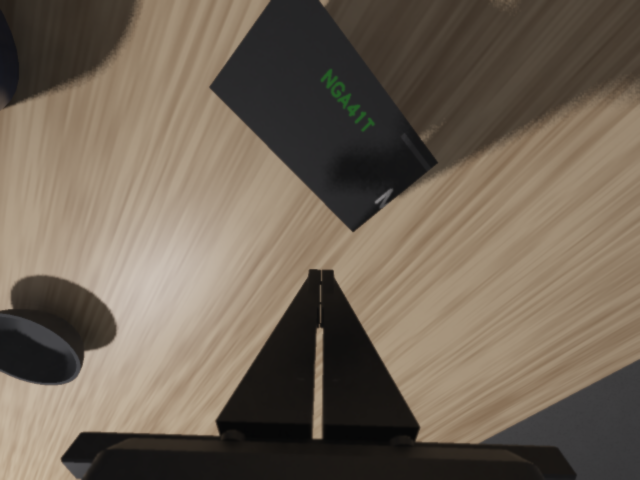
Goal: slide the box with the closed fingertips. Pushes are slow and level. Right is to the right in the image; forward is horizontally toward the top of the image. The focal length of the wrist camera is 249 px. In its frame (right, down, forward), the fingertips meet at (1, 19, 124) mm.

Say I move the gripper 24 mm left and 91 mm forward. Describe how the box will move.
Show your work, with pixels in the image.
The push goes from (321, 278) to (250, 54).
In the image, it goes mostly up.
The center of mass is at (328, 124).
The push's line passes left of the center of mass.
Pushing up, left of the center of mass, turns it clockwise.
Answer: It slides, and turns clockwise by about 20° (seen from above).
